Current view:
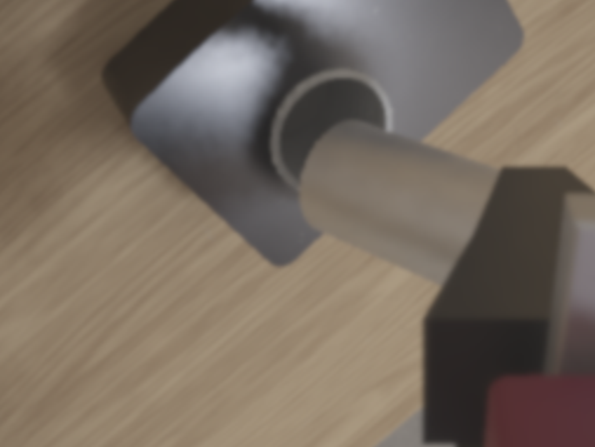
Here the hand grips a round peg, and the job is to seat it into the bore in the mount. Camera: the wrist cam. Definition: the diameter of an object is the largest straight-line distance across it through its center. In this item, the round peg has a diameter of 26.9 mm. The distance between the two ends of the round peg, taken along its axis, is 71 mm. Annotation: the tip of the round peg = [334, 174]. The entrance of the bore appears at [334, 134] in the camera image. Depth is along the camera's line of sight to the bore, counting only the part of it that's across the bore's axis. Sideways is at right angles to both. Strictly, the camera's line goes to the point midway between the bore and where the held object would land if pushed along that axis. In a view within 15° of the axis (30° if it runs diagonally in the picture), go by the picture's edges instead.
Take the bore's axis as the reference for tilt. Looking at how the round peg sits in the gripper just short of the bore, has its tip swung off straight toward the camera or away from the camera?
Its tip has swung 14° toward the camera.
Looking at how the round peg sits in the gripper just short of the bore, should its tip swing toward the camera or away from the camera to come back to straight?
Its tip should swing 14° away from the camera.
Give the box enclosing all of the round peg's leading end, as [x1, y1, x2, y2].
[299, 126, 366, 220]
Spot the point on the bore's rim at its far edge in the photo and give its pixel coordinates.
[369, 165]
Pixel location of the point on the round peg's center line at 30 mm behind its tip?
[439, 215]
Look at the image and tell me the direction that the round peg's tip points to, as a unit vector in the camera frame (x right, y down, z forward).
[-0.80, -0.35, 0.49]
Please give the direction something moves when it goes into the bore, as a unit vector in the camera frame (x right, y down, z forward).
[-0.52, -0.49, 0.70]
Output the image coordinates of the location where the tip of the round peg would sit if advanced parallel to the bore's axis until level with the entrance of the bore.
[318, 159]
